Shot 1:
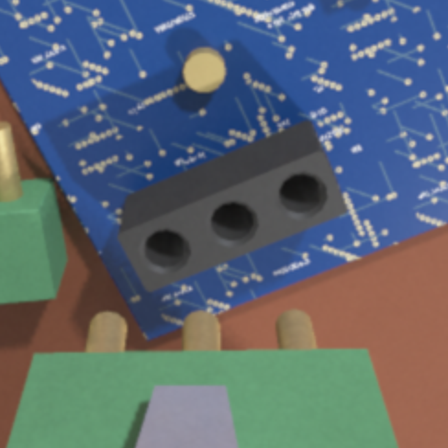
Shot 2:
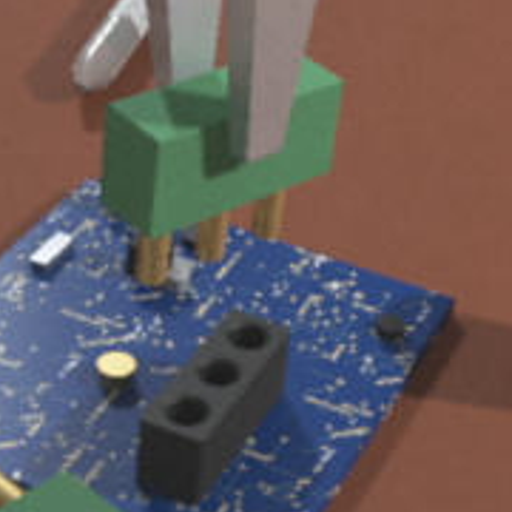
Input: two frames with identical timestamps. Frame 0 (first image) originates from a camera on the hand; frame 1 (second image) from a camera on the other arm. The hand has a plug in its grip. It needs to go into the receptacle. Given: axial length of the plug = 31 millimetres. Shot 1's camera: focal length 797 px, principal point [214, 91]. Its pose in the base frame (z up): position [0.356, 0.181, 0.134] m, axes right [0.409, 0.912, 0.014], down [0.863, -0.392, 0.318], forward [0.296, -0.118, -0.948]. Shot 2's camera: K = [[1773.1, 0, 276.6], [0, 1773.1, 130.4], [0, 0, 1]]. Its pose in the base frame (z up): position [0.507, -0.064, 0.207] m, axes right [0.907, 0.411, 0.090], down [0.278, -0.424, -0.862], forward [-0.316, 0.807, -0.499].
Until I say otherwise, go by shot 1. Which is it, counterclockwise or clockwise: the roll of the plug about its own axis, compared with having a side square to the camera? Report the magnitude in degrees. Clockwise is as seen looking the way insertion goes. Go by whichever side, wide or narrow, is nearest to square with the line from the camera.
0°
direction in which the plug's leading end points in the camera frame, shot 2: [-0.11, 0.85, 0.51]
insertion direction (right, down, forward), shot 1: [-0.01, -0.32, 0.95]

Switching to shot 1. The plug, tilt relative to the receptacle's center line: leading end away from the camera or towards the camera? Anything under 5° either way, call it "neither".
neither
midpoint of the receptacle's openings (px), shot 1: [232, 223]
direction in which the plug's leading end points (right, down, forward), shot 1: [-0.02, -0.34, 0.94]
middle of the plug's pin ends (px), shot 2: [209, 254]
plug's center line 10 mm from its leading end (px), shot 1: [201, 378]

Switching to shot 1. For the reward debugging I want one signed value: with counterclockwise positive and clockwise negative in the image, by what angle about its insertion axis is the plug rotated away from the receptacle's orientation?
-24°
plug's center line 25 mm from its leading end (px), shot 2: [224, 122]
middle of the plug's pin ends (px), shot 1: [201, 326]

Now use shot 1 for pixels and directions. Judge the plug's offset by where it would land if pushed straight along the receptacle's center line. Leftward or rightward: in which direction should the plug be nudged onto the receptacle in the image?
Rightward

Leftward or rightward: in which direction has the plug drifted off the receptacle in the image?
Leftward
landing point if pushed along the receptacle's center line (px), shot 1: [201, 227]
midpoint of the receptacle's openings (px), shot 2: [218, 371]
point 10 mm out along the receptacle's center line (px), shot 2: [222, 324]
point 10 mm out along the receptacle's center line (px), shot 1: [234, 255]
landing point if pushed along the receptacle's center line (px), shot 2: [198, 383]

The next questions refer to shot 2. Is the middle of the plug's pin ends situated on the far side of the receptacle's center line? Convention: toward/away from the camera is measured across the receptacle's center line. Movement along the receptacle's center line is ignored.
no

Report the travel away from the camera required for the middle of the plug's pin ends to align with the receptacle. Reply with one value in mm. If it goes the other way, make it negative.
4

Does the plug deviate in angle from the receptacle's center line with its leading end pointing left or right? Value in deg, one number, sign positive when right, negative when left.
-1

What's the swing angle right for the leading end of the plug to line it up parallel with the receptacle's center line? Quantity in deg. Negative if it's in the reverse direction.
1
